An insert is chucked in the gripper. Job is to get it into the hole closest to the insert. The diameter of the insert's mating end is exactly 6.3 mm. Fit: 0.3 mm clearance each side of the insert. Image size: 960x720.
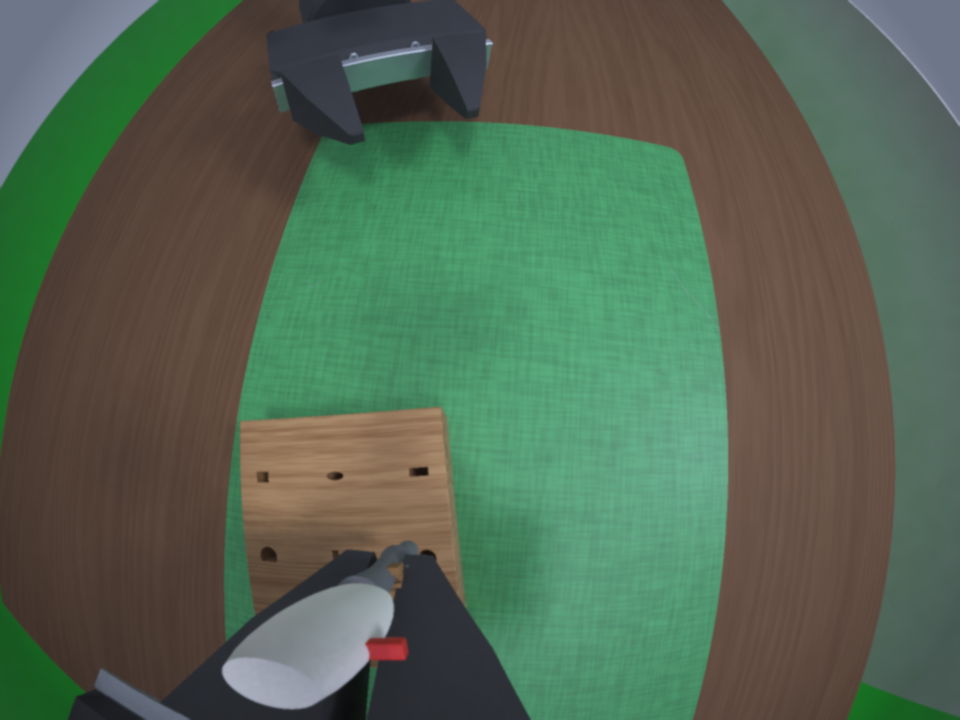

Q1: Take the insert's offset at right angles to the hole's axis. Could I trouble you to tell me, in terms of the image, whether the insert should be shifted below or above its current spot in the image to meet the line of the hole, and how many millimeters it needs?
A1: Below, 7.6 mm
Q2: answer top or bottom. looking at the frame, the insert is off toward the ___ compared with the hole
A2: top
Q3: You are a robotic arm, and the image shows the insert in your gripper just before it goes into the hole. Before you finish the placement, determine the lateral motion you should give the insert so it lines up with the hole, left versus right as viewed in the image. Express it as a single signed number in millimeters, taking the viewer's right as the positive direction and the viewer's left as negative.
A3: +2.6 mm
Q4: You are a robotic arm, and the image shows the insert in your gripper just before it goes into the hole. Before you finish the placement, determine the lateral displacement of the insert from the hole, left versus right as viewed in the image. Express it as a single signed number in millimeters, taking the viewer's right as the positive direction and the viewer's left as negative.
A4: -2.6 mm
